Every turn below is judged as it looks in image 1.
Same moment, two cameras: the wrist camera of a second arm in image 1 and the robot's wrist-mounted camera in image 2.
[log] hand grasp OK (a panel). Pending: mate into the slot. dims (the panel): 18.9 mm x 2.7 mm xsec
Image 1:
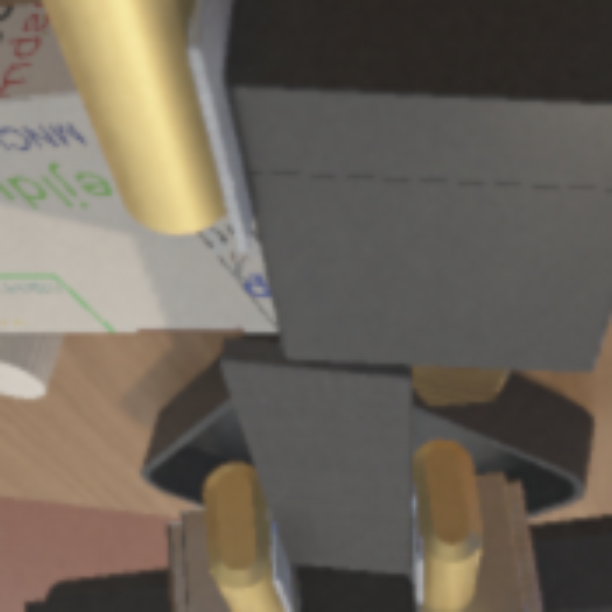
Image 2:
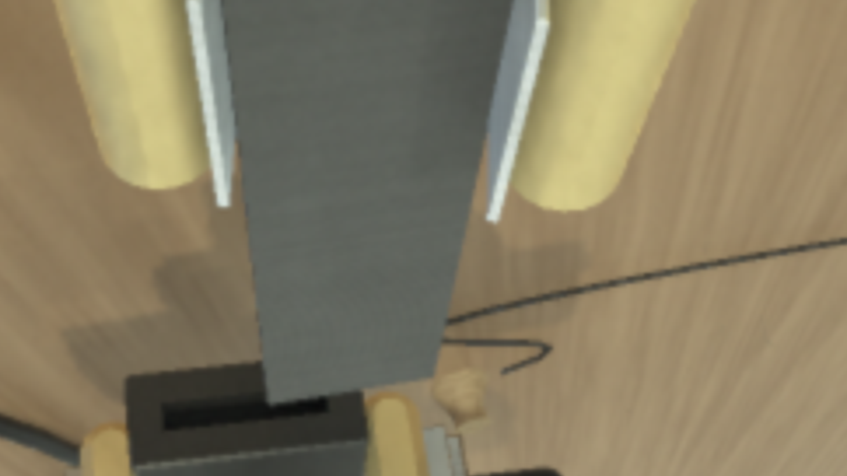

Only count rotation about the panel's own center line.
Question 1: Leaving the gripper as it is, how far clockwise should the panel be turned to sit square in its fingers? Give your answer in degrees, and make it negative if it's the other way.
-13
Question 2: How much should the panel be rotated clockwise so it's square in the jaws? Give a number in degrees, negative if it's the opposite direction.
-13
